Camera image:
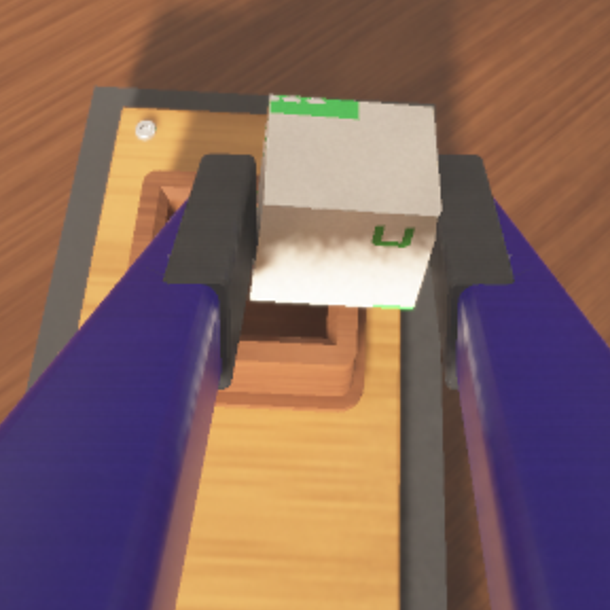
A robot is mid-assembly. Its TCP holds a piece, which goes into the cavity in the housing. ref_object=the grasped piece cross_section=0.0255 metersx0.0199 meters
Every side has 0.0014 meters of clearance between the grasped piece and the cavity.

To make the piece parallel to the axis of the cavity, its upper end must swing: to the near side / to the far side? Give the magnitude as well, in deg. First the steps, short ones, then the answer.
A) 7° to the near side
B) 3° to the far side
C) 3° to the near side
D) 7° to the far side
If it were straight, the piece would be seen about 26° from end-on
It's seen about 33° from end-on
Its upper end leans 33 - 26 = 7° to the far side, so its bottom points to the near side
So: A

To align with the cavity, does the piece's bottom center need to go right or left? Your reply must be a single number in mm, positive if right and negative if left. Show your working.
Bottom at [332, 248], cavity at [244, 262]
Gap along the axis ≈ 3.7 mm
Pushed straight in, it lands at [331, 258]
Its miss has a component of 87.0 px right
Scale that way ≈ 6.07 px/mm
Offset = 87.0 / 6.07 = 14.3 mm
So: -14.3

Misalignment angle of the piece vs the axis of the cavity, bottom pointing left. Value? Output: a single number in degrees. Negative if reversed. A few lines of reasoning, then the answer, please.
Bottom at [332, 248]
20 mm back along its center line: [348, 175]
If it were straight, that would be at [337, 188]
The difference has a component of 11.4 px right
At about 6.66 px/mm, that's 11.4 / 6.66 = 1.7 mm
Its upper end leans asin(1.7 / 20) = 5° that way, so its bottom points left
So: 5

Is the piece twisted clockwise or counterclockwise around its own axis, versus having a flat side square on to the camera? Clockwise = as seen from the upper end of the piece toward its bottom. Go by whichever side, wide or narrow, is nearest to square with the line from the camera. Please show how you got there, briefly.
Across its bottom, its midline runs from [254, 243] to [409, 253]
Square to the camera, that would run from [256, 231] to [408, 266]
So it's rolled about 10° counterclockwise
So: Counterclockwise

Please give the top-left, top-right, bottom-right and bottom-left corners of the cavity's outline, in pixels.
[168, 195], [333, 203], [327, 334], [147, 325]

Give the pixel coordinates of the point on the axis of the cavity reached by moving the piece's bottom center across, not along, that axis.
[244, 251]
